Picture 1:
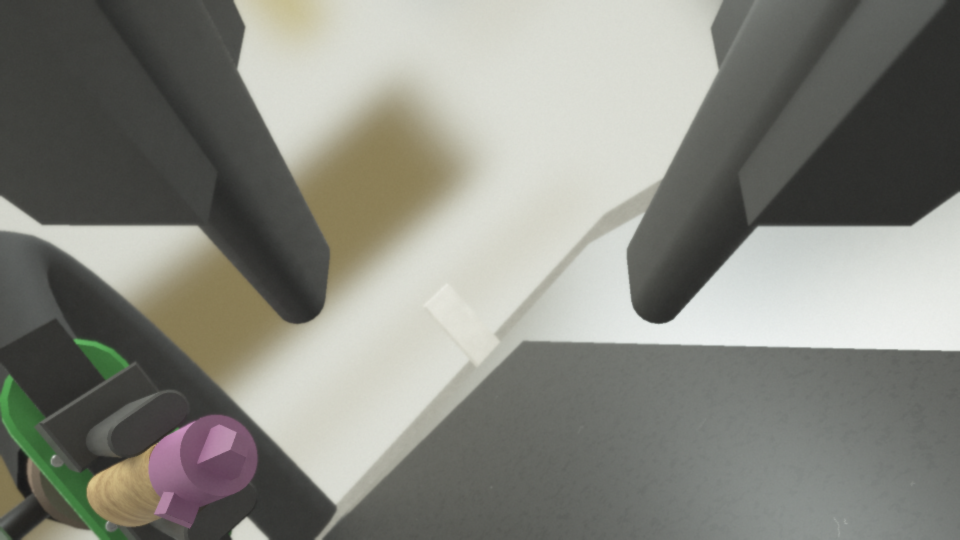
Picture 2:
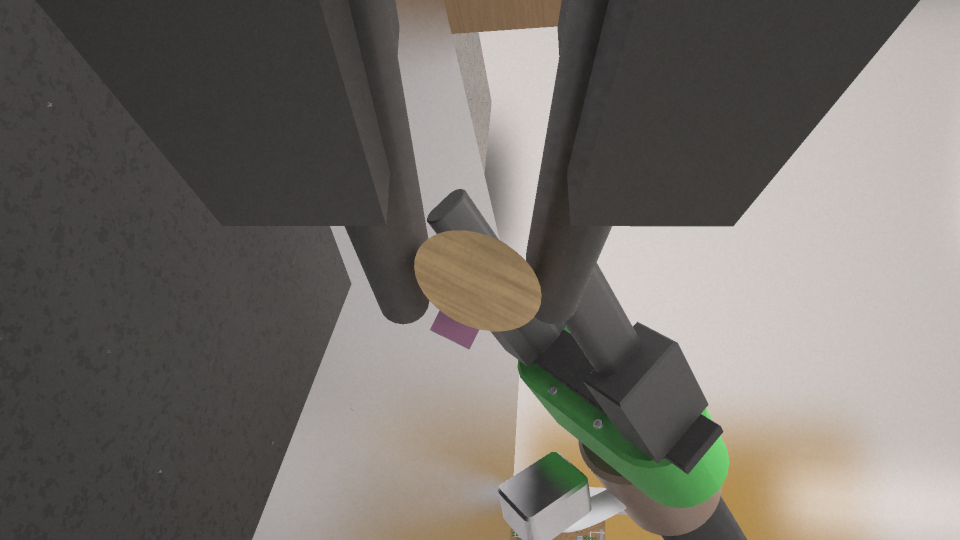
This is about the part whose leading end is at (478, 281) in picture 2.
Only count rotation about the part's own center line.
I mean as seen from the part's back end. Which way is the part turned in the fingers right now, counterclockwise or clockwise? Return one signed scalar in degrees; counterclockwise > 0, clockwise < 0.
-26
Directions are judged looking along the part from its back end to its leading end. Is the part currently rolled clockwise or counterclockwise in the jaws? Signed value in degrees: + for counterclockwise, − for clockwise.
-26
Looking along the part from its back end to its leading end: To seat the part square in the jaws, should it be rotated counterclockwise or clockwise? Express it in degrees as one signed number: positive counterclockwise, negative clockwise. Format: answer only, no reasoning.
26
